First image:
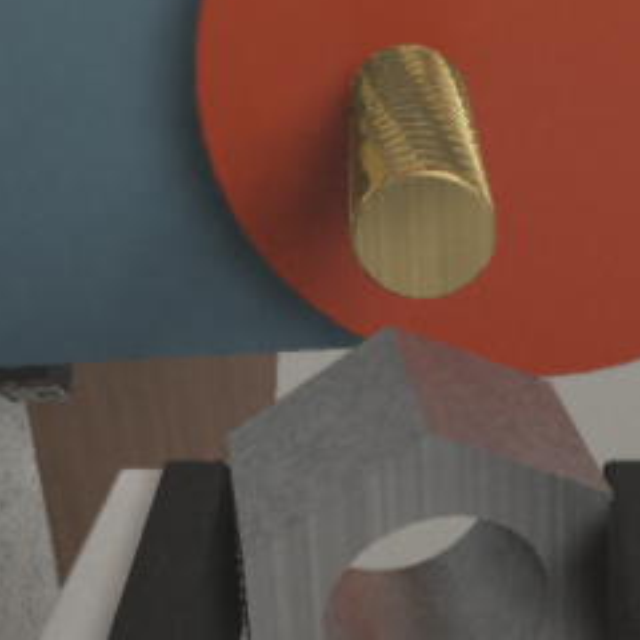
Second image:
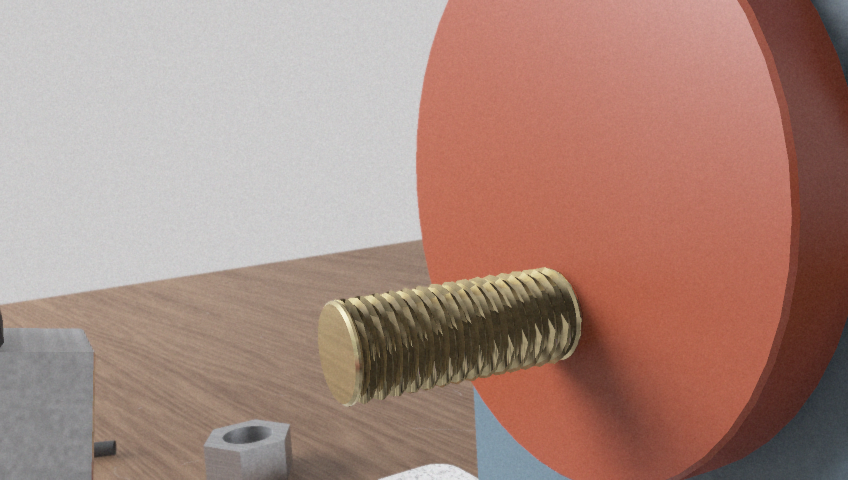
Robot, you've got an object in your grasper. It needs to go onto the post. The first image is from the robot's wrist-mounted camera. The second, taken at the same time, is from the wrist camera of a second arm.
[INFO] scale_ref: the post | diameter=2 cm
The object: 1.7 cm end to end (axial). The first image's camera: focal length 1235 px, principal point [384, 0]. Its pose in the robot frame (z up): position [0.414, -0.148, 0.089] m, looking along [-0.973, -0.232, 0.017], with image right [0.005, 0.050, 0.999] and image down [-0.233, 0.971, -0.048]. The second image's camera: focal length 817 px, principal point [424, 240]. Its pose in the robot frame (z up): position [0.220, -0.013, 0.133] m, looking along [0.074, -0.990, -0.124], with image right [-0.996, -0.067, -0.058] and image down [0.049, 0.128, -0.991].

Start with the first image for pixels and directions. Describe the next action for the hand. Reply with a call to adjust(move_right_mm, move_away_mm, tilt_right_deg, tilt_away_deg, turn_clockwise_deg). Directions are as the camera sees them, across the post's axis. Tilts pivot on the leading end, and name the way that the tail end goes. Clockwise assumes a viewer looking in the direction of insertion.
adjust(5.8, -3.0, -10, 0, 0)
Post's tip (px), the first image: [424, 237]
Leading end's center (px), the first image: [395, 485]
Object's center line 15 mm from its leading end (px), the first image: [431, 597]
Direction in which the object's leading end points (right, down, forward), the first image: [-0.20, -0.29, 0.93]
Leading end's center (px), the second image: [81, 442]
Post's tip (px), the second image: [335, 353]
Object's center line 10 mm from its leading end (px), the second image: [8, 446]
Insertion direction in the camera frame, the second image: [0.88, -0.11, 0.45]
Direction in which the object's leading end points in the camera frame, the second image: [0.88, 0.06, 0.46]
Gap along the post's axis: 43.5 mm
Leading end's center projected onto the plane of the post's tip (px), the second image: [344, 388]
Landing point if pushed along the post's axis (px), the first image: [382, 261]
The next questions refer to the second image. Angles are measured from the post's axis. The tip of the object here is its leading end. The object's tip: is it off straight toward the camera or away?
Away, by 3°.
